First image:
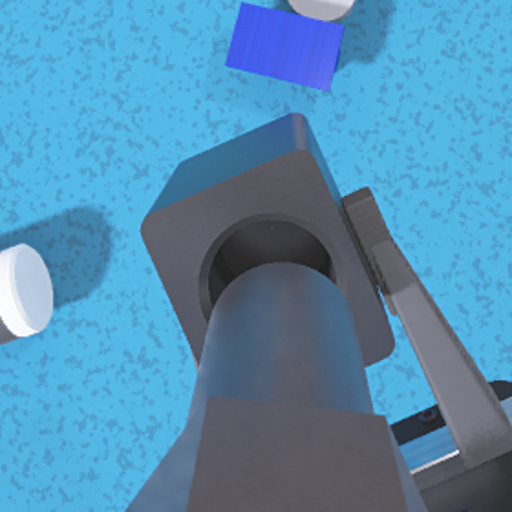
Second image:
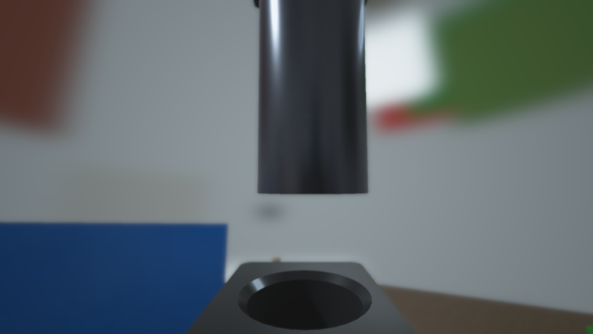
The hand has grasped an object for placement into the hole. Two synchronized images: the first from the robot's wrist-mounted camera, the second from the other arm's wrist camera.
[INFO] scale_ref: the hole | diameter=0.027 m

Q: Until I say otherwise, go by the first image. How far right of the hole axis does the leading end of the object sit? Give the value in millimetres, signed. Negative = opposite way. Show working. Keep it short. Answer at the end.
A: Leading end at (282, 336), hole at (272, 287)
Gap along the axis ≈ 23.6 mm
Pushed straight in, it lands at (282, 286)
Its miss has a component of 9.8 px right
Scale that way ≈ 4.81 px/mm
Offset = 9.8 / 4.81 = 2.0 mm
Answer: 2.0
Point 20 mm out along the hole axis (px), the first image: (270, 328)
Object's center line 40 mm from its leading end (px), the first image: (281, 474)
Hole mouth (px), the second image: (304, 292)
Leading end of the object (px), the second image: (312, 192)
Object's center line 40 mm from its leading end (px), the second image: (311, 34)
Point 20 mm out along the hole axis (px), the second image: (304, 207)
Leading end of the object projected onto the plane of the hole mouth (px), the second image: (312, 293)
